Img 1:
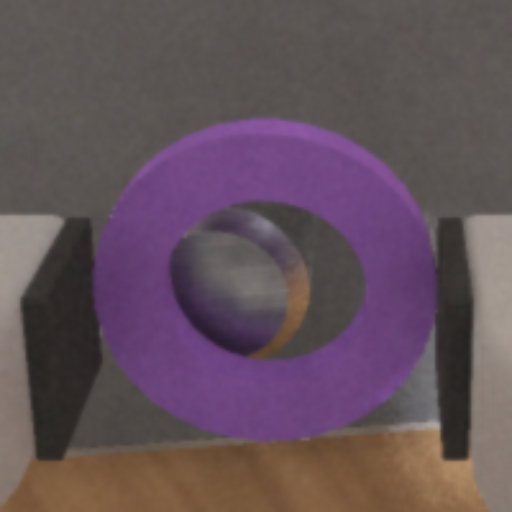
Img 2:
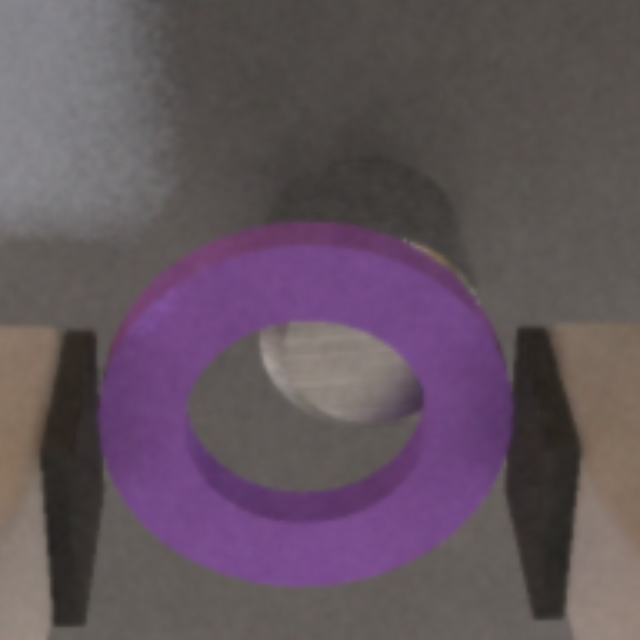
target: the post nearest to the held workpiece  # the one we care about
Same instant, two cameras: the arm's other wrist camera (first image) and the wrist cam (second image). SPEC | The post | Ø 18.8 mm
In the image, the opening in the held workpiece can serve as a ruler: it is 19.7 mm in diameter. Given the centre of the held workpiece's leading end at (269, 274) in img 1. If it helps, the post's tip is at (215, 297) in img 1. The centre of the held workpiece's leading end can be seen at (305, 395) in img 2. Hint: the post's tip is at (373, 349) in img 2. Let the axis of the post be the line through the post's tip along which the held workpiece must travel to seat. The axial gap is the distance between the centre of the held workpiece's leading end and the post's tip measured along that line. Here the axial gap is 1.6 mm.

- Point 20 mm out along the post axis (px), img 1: (186, 410)
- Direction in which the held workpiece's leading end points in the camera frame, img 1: [0.00, -0.32, 0.95]
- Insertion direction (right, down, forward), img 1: [0.00, -0.32, 0.95]
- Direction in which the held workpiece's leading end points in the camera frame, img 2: [-0.04, -0.44, 0.90]
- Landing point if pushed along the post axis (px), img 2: (305, 385)
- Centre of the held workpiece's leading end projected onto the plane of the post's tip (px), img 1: (270, 266)

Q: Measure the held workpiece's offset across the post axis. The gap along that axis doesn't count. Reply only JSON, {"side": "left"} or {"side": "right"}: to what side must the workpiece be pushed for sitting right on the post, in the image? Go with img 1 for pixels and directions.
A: {"side": "left"}

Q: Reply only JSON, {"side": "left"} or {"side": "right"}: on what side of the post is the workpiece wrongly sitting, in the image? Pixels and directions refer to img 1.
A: {"side": "right"}

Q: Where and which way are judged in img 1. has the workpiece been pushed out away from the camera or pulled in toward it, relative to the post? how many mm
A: pulled in toward the camera, 4.7 mm

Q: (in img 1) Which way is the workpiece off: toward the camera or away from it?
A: Toward the camera, 4.7 mm.

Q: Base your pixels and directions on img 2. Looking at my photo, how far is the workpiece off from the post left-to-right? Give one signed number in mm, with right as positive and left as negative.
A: -5.9 mm
